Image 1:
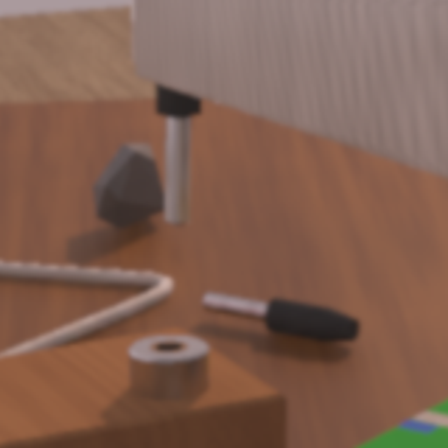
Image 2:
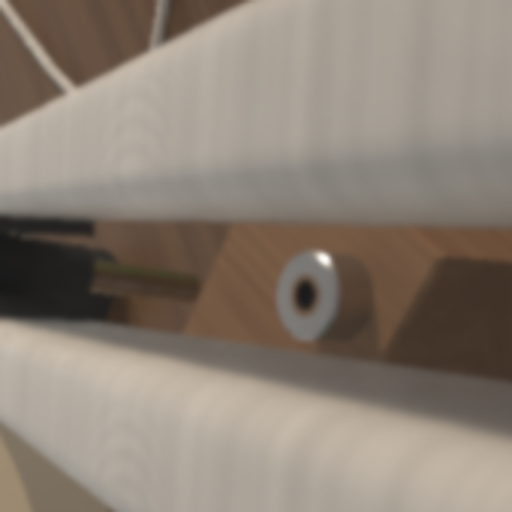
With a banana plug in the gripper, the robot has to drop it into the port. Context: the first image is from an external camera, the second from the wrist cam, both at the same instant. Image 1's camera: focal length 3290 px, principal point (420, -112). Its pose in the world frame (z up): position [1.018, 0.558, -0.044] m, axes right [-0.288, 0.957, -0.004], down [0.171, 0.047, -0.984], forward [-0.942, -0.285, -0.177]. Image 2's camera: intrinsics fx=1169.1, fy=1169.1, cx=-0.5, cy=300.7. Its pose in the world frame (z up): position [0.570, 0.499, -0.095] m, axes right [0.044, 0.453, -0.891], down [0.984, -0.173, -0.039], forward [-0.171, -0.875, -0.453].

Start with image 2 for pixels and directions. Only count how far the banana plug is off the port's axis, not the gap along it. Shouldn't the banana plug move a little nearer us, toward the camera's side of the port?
No
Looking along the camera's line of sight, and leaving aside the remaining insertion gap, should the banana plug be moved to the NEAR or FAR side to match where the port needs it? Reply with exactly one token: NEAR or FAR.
FAR
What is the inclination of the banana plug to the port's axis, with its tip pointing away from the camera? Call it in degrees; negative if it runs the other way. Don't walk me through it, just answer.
-1
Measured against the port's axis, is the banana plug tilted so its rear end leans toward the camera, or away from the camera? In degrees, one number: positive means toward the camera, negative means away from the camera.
-1
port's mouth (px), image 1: (168, 347)
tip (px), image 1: (177, 223)
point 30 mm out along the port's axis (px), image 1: (165, 166)
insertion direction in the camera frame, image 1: [0.00, 0.98, 0.18]
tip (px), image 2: (195, 289)
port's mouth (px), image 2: (305, 295)
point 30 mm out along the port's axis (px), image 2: (129, 286)
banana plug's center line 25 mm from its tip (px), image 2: (31, 267)
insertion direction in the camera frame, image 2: [0.89, 0.04, 0.45]
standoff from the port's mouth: 20.9 mm
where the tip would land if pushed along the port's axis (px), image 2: (315, 295)
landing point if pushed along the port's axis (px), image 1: (179, 348)
